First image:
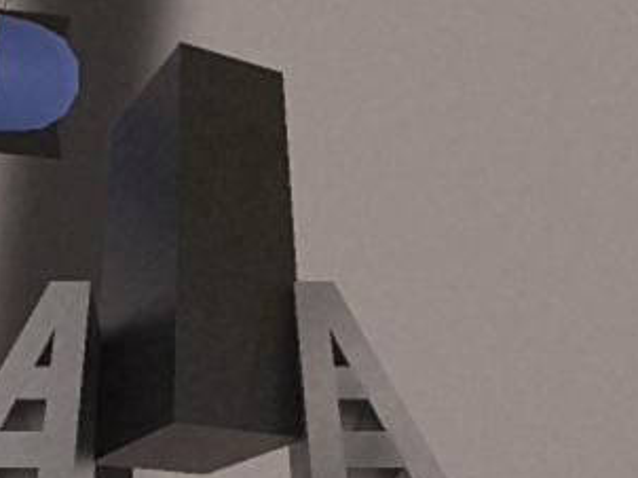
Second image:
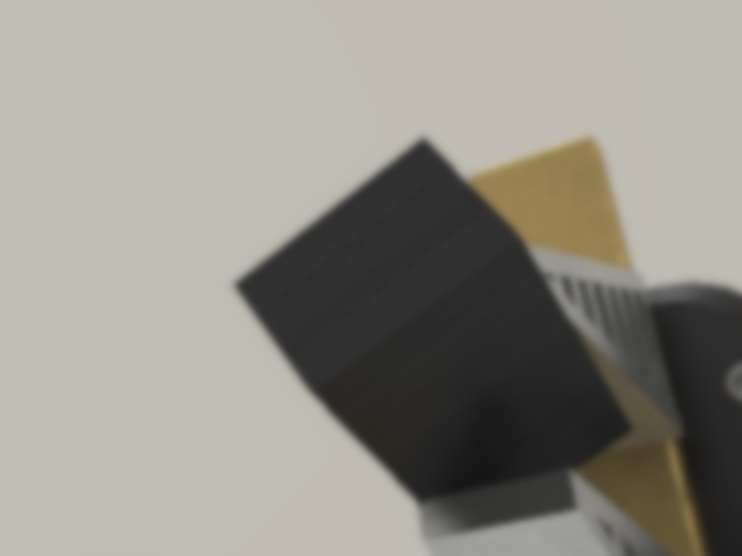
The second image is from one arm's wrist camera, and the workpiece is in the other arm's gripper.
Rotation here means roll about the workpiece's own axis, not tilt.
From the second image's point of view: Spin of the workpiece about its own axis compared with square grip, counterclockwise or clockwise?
counterclockwise
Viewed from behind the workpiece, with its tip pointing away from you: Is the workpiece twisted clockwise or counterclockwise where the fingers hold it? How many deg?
clockwise, 26.3°
